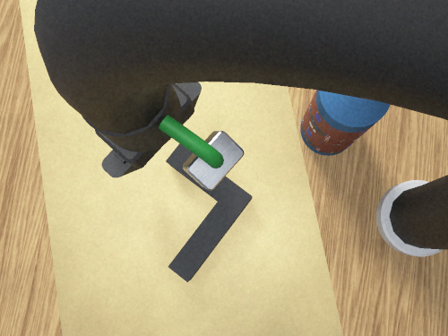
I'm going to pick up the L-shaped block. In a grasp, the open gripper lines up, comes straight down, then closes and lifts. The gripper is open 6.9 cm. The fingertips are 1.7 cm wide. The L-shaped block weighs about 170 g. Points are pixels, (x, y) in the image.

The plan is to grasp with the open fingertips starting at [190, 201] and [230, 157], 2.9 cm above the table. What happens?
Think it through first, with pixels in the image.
Way in: clear.
The fingers overlap it by 0.5 cm from their tips.
Width at the pads: 2.9 cm
Once gripped, the pads press on it head-on.
Weight: about 170 g
Center of mass: [207, 208], 3.3 cm horizontally from the middle of where it's gripped
The pads can hold that.
Answer: It's held firmly, and lifts cleanly.
